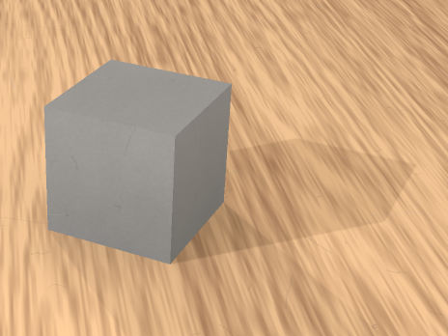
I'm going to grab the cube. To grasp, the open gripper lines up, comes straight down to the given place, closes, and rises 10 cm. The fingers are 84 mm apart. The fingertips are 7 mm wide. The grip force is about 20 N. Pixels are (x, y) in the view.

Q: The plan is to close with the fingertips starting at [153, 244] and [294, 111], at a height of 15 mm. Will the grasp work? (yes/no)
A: no
